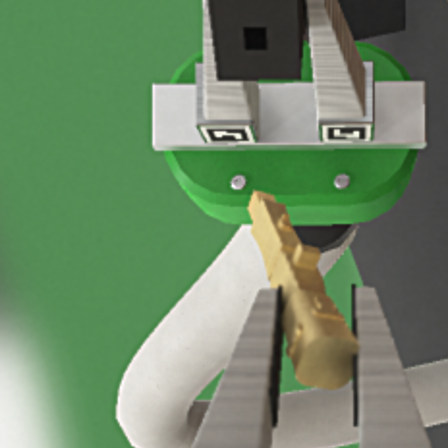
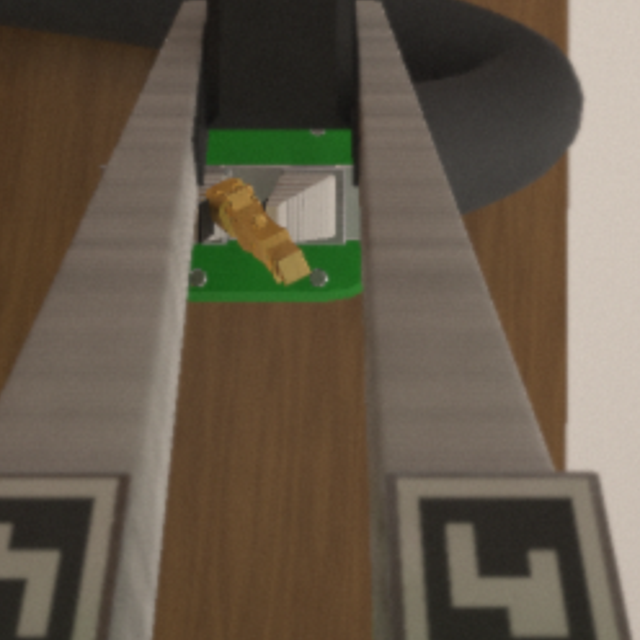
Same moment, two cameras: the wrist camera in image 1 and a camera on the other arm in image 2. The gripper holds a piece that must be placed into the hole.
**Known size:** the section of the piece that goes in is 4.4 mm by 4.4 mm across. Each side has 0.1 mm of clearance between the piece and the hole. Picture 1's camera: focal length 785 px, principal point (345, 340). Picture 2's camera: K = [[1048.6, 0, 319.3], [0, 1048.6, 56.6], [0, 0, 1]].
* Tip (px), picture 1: (260, 201)
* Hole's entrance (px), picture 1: (255, 38)
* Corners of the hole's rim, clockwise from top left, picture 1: (242, 27), (266, 26), (267, 50), (244, 50)
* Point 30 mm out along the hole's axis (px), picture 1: (241, 104)
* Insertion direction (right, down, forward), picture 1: [-0.01, -0.67, 0.75]
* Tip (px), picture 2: (293, 267)
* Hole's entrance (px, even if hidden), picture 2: (287, 72)
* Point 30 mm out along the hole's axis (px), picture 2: (292, 80)
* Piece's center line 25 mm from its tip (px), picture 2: (262, 235)
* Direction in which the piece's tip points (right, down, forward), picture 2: [0.26, 0.04, -0.97]
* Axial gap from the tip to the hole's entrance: 11.0 mm
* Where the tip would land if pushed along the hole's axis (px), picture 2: (291, 277)
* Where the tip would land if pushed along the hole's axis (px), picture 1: (264, 175)
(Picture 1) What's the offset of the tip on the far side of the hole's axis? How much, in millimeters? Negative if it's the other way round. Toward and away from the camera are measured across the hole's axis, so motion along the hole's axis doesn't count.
30.5
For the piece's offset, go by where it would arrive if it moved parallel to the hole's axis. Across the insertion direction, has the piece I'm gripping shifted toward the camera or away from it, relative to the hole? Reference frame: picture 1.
It has shifted away from the camera.
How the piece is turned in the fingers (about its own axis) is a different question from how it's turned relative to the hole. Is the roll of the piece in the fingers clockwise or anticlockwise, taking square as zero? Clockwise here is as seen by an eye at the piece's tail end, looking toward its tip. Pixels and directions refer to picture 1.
Clockwise
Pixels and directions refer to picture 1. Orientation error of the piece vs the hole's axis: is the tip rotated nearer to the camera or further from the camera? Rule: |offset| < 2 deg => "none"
Further
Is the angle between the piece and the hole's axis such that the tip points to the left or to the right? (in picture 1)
Left
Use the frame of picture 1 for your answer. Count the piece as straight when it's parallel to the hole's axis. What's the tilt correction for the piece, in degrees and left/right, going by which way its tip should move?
13° right
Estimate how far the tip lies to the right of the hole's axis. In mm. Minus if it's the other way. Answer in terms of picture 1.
6.5
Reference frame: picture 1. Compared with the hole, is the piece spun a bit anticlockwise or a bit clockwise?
clockwise
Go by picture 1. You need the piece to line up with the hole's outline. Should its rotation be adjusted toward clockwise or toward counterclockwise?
It should be adjusted toward counterclockwise.
